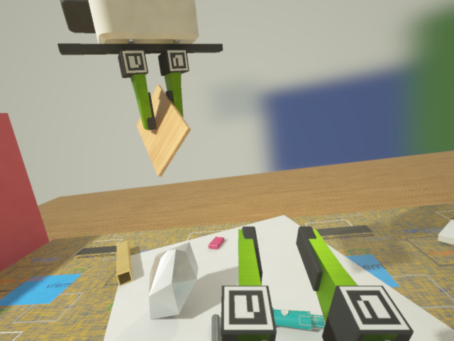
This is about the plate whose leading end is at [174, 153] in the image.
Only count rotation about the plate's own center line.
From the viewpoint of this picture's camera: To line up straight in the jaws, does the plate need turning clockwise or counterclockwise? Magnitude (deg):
Counterclockwise, 31°
